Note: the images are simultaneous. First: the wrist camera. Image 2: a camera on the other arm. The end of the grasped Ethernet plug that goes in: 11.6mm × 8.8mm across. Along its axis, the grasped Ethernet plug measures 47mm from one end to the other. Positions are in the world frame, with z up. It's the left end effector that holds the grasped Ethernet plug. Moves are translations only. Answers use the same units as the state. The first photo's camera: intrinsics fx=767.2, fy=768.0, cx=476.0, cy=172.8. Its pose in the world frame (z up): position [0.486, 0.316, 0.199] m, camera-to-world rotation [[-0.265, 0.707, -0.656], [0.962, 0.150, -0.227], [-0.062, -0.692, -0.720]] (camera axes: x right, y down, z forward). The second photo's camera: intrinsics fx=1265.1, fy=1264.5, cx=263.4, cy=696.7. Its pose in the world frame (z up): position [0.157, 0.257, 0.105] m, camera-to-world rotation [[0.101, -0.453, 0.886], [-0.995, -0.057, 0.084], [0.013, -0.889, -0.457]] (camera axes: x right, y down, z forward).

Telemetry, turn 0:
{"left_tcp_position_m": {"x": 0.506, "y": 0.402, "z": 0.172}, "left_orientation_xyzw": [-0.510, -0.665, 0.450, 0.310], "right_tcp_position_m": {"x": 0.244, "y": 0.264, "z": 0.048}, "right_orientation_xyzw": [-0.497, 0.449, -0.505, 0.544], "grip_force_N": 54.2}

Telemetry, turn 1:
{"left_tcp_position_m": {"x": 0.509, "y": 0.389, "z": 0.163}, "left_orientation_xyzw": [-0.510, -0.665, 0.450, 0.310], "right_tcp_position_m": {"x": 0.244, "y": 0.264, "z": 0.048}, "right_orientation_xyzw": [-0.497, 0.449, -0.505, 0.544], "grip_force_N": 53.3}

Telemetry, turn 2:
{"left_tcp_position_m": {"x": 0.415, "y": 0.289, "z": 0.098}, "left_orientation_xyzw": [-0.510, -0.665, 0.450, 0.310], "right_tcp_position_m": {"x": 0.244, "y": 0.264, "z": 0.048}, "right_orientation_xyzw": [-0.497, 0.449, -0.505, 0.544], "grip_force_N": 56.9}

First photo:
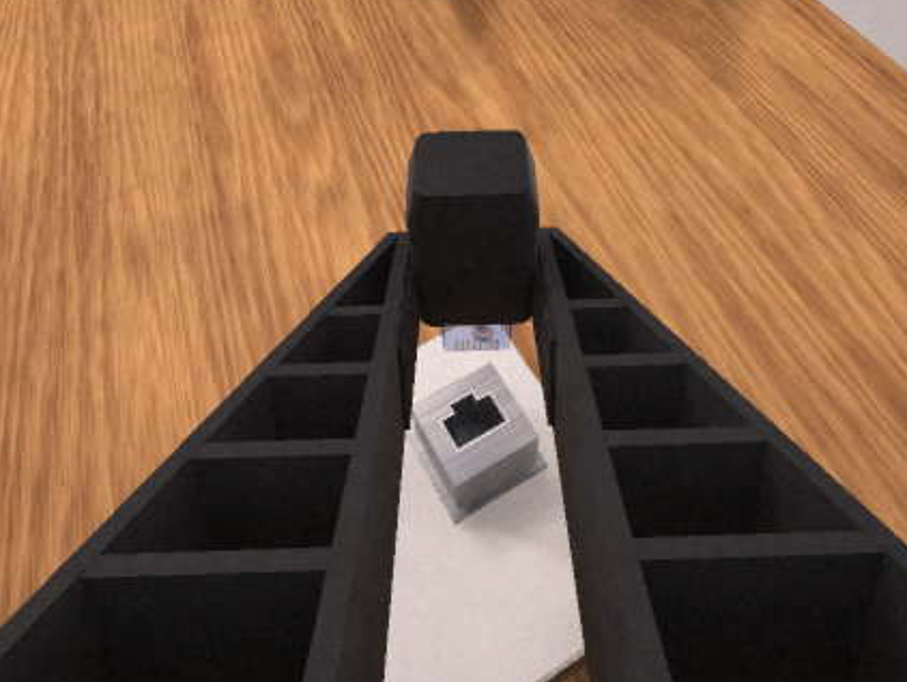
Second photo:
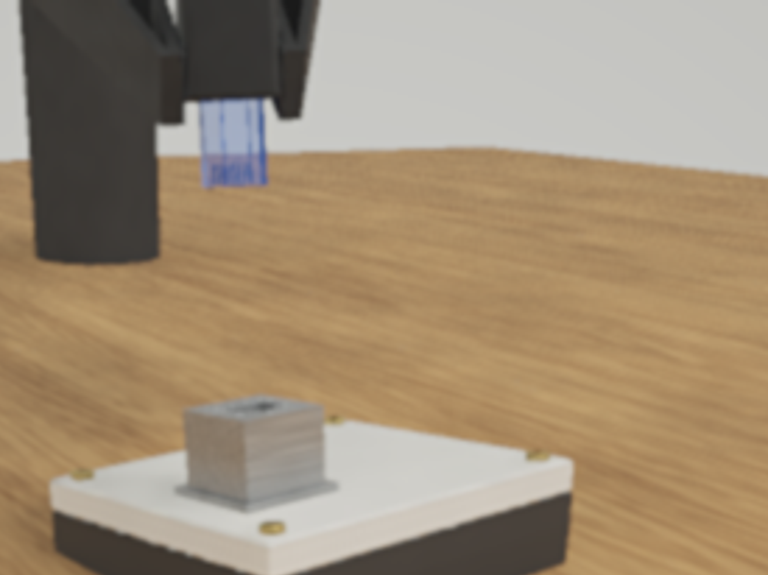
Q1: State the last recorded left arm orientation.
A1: [-0.510, -0.665, 0.450, 0.310]
